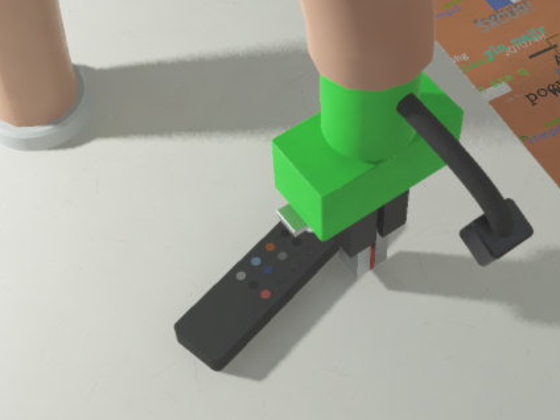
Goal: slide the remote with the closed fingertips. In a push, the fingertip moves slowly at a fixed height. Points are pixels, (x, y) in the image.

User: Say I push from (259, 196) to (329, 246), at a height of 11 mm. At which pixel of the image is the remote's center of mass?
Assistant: (272, 272)

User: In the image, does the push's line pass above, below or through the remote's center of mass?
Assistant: Above it

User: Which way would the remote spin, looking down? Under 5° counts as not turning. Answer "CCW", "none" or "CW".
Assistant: CW
